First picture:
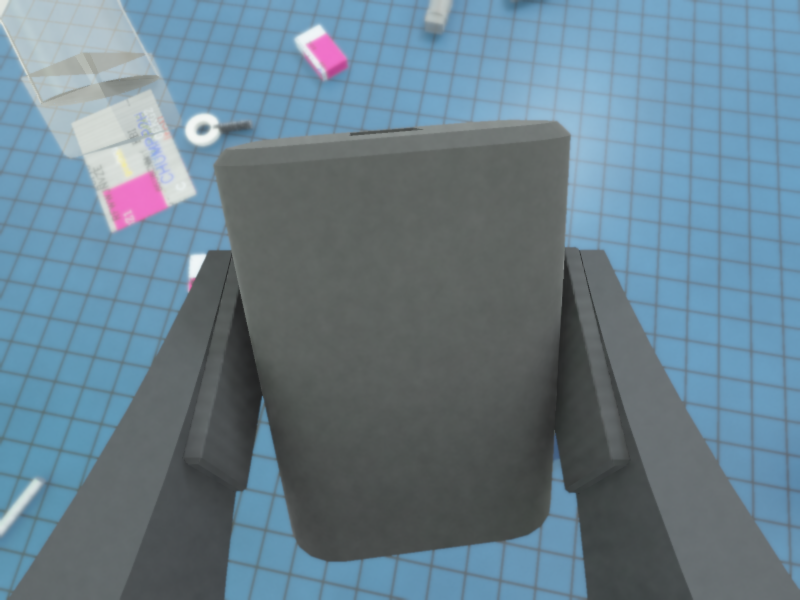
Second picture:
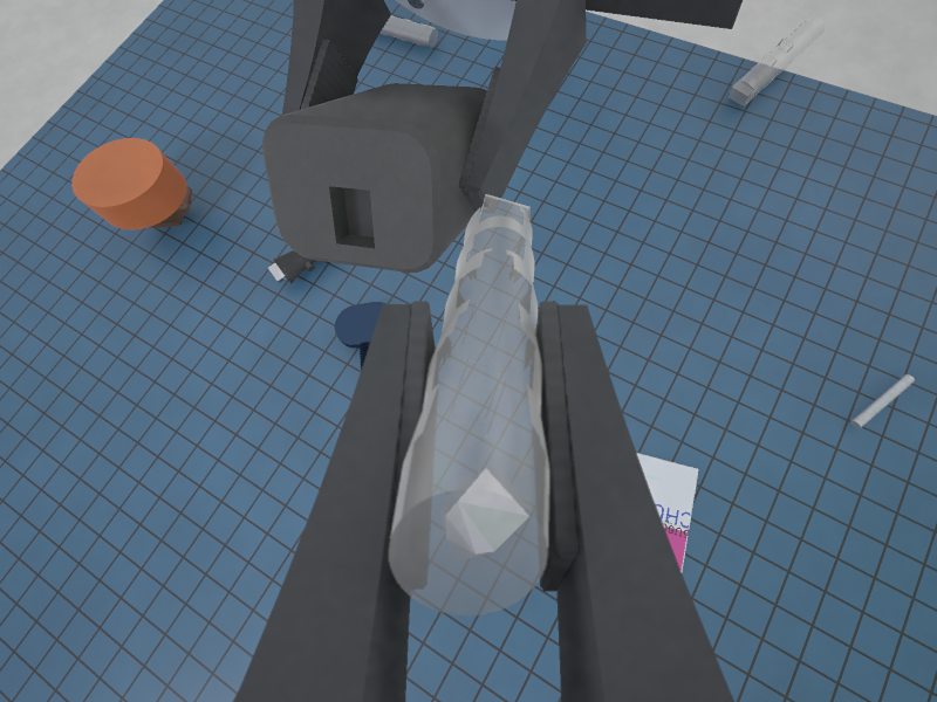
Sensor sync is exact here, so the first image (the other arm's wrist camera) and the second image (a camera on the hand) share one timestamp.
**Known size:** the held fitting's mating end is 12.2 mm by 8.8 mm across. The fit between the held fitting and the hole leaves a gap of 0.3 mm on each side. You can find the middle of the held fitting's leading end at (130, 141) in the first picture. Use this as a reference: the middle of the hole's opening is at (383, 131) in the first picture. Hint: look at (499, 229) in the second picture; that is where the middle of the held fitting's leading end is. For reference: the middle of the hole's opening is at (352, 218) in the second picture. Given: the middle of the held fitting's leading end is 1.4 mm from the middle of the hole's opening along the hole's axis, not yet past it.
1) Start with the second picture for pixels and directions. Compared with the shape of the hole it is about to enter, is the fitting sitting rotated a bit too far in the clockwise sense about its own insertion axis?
Yes

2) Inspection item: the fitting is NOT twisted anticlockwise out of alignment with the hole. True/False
True

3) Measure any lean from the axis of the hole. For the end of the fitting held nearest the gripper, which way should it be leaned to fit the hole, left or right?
left

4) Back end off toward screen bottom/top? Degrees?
Toward screen top, 2.3°

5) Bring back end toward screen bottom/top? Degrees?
Toward screen bottom, 2.3°

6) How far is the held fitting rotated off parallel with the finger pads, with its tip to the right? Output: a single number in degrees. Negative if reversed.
+3.0

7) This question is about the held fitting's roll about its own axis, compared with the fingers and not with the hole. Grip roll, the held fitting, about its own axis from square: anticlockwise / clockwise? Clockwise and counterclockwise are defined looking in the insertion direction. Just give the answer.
clockwise
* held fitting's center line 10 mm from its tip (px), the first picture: (86, 56)
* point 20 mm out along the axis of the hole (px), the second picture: (302, 252)
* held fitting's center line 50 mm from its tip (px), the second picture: (486, 359)
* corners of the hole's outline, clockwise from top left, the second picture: (329, 186), (369, 190), (374, 248), (336, 243)
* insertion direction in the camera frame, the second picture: [0.29, -0.51, 0.81]
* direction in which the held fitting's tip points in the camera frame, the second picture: [0.08, -0.50, 0.86]
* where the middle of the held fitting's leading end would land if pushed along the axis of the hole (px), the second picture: (500, 227)
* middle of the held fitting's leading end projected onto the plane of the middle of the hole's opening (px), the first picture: (133, 152)
